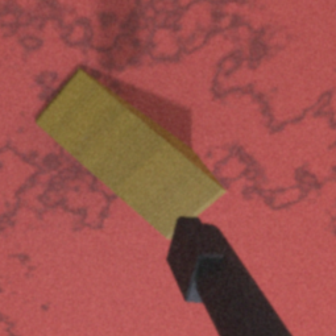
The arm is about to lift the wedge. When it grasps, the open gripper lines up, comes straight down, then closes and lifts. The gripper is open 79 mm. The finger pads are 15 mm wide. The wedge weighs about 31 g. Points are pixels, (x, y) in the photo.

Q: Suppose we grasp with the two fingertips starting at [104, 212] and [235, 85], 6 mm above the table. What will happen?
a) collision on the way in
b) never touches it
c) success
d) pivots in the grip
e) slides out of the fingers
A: c
